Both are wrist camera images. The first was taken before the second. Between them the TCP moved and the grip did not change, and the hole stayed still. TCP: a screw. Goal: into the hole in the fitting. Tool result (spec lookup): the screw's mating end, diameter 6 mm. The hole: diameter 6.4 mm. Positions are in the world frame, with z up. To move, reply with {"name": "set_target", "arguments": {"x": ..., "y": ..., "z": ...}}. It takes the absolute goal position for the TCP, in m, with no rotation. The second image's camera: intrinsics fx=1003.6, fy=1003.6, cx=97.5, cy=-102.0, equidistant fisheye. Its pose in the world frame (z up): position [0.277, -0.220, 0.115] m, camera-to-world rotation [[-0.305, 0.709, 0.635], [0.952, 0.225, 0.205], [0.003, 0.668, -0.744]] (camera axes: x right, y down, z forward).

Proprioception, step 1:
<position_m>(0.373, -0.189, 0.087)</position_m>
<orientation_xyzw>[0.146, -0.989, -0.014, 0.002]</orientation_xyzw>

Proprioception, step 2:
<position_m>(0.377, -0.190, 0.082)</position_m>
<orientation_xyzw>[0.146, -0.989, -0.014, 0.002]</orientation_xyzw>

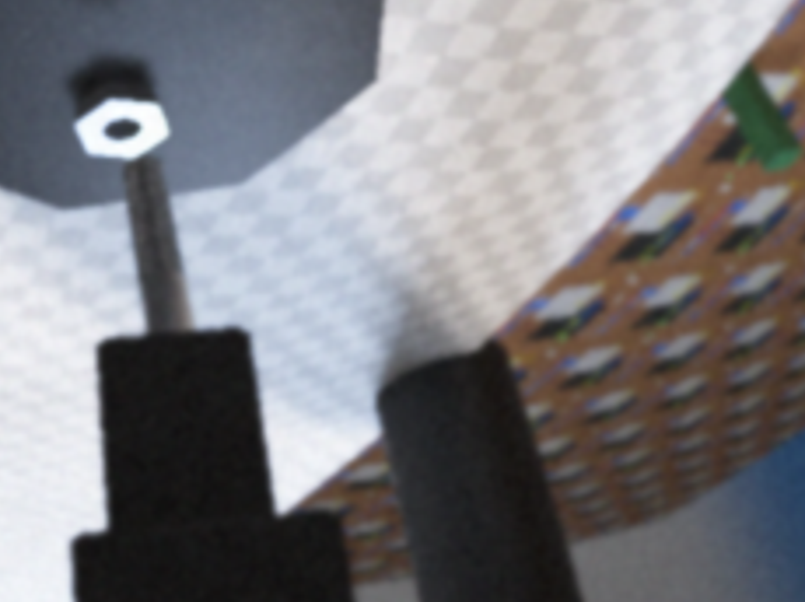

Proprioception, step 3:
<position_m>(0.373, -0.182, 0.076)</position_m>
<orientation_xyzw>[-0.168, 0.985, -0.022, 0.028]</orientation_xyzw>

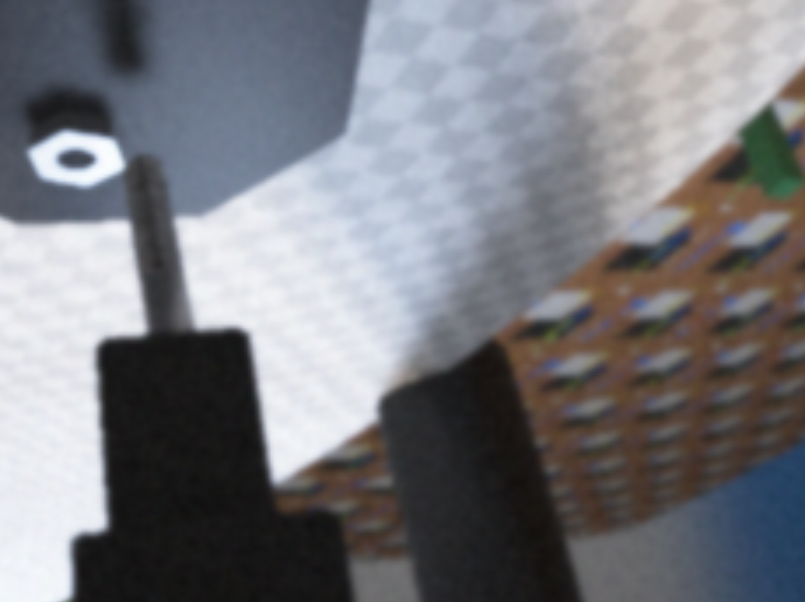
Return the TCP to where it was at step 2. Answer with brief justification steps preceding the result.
Now at (0.373, -0.182, 0.076)
Move by (0.004, -0.008, 0.006)
x: 0.373 + 0.004 = 0.377
y: -0.182 - 0.008 = -0.190
z: 0.076 + 0.006 = 0.082
=> {"name": "set_target", "arguments": {"x": 0.377, "y": -0.190, "z": 0.082}}

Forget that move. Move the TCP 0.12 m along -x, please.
{"name": "set_target", "arguments": {"x": 0.253, "y": -0.182, "z": 0.076}}
